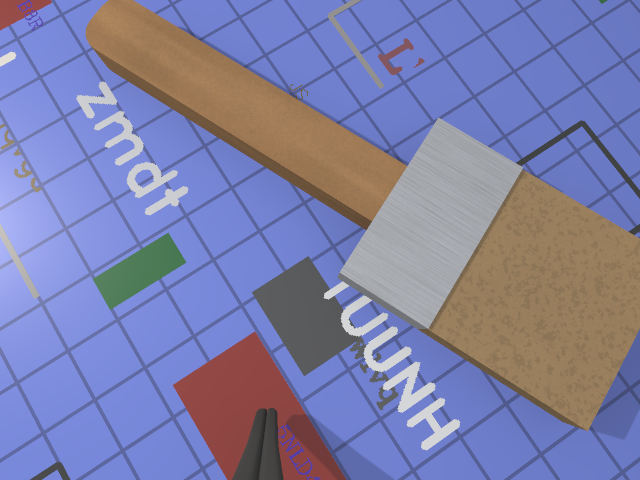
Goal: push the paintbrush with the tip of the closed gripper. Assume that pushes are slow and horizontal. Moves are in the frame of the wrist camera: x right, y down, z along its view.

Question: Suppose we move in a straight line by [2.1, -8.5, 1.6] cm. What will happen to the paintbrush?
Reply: It slides, and turns clockwise by about 20° (seen from above).
